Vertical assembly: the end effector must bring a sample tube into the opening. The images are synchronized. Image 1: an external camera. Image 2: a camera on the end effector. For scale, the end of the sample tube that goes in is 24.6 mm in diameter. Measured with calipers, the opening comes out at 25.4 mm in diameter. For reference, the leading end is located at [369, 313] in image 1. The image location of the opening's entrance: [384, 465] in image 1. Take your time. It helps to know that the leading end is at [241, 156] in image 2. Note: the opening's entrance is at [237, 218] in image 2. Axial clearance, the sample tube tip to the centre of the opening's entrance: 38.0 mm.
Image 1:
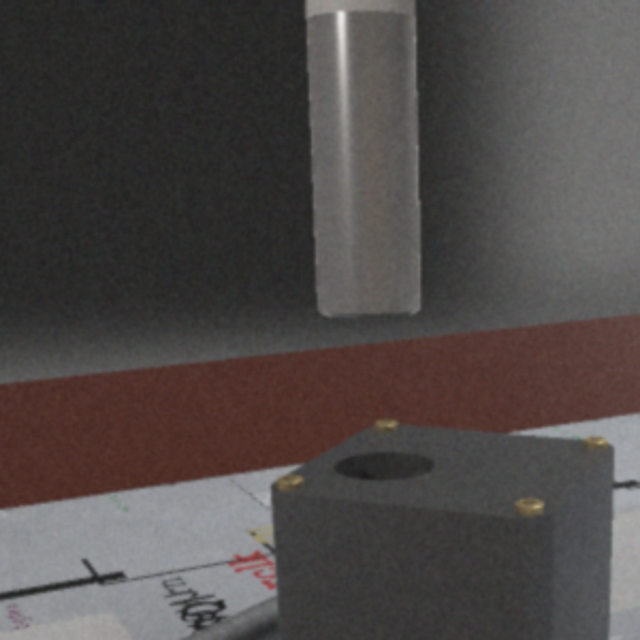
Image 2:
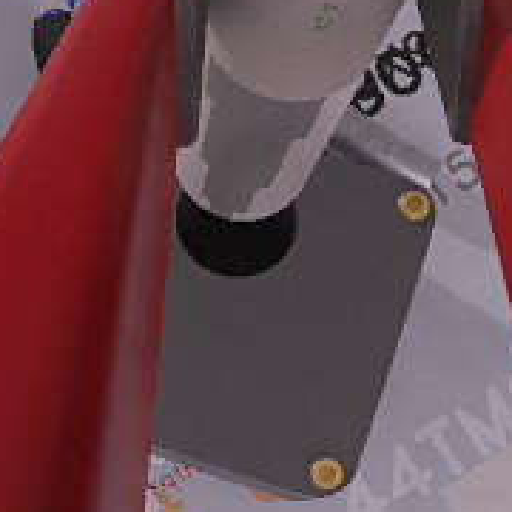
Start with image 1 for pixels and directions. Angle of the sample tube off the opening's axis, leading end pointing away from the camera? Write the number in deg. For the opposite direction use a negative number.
-4
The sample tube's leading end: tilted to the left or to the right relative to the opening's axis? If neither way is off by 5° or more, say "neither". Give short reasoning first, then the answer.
Leading end at [369, 313]
50 mm back along its center line: [363, 93]
If it were straight, that would be at [362, 93]
The difference has a component of 0.8 px to the right
At about 4.38 px/mm, that's 0.8 / 4.38 = 0.2 mm
Its upper end leans asin(0.2 / 50) = 0° that way
So: neither
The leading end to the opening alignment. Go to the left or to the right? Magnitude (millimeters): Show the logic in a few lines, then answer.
Leading end at [369, 313], opening at [384, 465]
Gap along the axis ≈ 38.0 mm
Pushed straight in, it lands at [374, 465]
Its miss has a component of 9.6 px to the left
Scale that way ≈ 4.02 px/mm
Offset = 9.6 / 4.02 = 2.4 mm
So: Right, 2.4 mm
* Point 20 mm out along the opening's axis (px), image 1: [381, 386]
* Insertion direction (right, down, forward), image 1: [0.02, 0.95, 0.31]
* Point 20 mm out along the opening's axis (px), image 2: [239, 194]
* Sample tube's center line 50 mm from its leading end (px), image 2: [276, 57]
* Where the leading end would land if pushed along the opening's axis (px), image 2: [236, 207]
